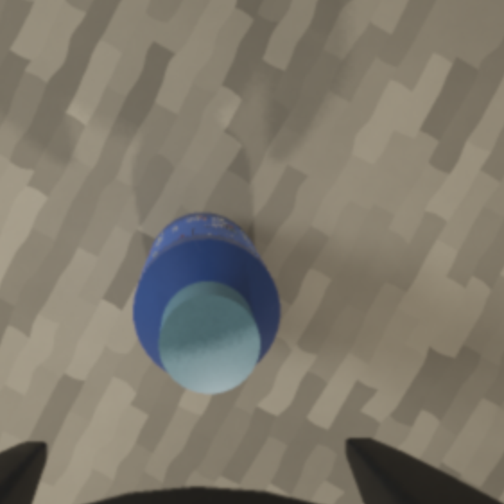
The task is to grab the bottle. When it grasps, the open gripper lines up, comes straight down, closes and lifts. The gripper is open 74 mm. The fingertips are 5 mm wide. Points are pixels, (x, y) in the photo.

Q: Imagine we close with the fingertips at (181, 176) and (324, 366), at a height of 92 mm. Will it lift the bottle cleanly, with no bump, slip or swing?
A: No
